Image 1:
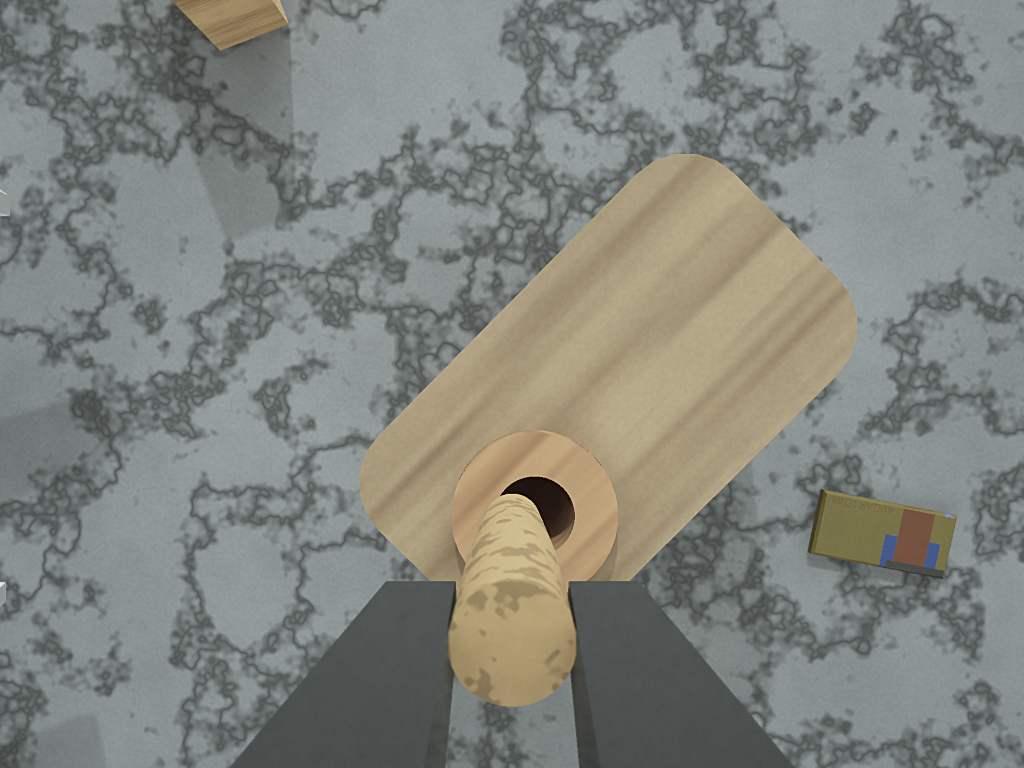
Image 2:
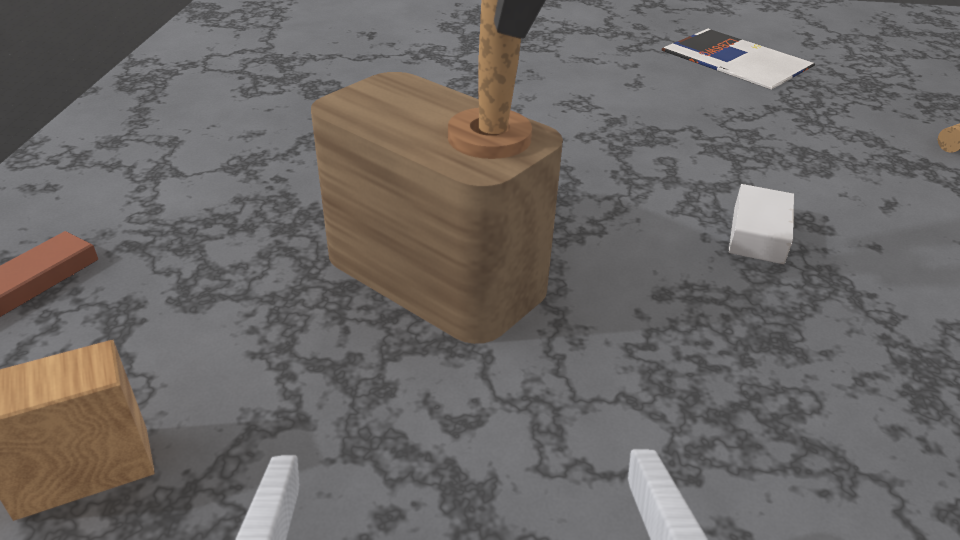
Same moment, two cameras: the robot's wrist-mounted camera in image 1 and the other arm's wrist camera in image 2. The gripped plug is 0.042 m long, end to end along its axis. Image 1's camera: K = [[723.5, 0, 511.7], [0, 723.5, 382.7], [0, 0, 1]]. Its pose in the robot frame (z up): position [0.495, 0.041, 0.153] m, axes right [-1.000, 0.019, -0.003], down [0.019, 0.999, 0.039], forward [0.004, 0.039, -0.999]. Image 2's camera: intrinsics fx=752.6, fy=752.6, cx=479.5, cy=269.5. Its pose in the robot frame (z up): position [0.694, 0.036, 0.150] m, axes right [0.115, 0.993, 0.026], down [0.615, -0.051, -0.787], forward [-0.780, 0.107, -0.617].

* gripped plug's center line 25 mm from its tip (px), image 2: (499, 44)
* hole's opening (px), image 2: (489, 125)
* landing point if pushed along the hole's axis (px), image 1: (512, 519)
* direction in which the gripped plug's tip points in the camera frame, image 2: [-0.06, 0.79, 0.61]

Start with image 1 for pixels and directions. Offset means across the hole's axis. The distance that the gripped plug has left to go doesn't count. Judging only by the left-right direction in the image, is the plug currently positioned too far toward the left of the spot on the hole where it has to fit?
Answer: Yes

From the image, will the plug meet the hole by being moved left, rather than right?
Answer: No
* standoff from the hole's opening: 0.0013 m
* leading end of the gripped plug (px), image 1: (512, 521)
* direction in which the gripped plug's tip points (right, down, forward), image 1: [0.00, -0.08, 1.00]
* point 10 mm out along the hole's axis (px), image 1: (536, 532)

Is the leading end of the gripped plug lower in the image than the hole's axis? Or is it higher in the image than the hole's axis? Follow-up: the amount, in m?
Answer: lower, 0.0005 m

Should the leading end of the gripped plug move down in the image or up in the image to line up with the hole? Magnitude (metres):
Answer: up, 0.0005 m
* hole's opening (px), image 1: (534, 516)
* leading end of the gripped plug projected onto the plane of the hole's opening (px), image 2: (492, 131)
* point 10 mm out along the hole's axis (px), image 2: (491, 94)

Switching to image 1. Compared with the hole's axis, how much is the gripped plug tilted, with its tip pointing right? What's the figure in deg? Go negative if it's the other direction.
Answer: 0

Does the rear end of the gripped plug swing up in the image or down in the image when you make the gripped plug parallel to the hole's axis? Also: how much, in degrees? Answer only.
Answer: up, 2°
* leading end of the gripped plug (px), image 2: (493, 127)
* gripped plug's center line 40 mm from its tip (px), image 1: (512, 637)

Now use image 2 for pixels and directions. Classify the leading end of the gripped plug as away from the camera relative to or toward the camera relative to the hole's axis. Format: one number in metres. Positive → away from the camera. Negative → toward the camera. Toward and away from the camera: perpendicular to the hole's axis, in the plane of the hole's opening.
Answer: -0.0033

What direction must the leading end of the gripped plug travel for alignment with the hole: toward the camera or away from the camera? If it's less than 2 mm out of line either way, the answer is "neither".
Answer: away

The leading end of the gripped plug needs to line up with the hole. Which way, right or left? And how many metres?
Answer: left, 0.0009 m
